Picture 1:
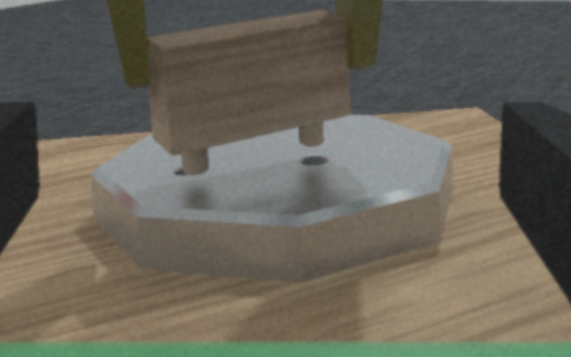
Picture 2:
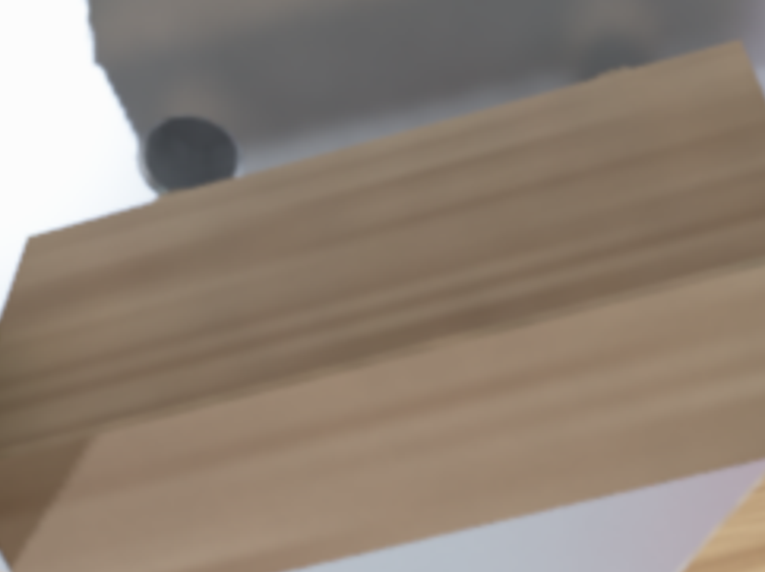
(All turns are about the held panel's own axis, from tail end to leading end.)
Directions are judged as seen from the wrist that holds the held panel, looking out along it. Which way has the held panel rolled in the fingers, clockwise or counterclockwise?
Counterclockwise
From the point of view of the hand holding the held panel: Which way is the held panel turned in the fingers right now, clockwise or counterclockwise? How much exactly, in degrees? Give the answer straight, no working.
16° counterclockwise
